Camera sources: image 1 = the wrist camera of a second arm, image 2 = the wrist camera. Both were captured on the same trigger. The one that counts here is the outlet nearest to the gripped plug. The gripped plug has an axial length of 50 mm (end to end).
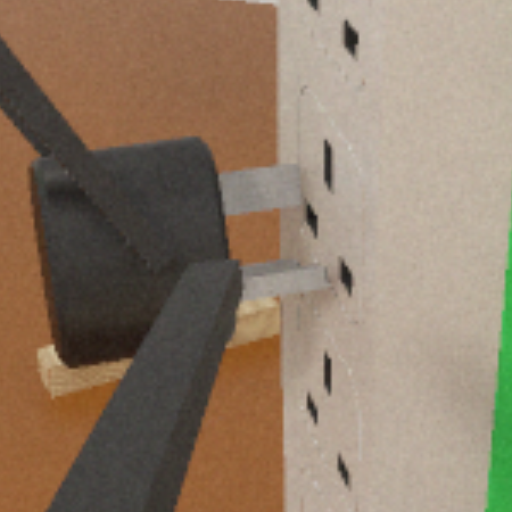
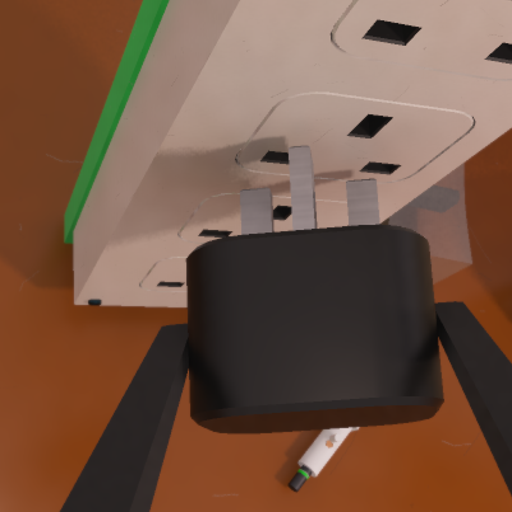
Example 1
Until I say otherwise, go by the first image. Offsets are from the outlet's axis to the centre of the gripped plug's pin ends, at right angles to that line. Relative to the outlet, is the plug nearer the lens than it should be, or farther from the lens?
Farther
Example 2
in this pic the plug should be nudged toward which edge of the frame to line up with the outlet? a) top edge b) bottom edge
a
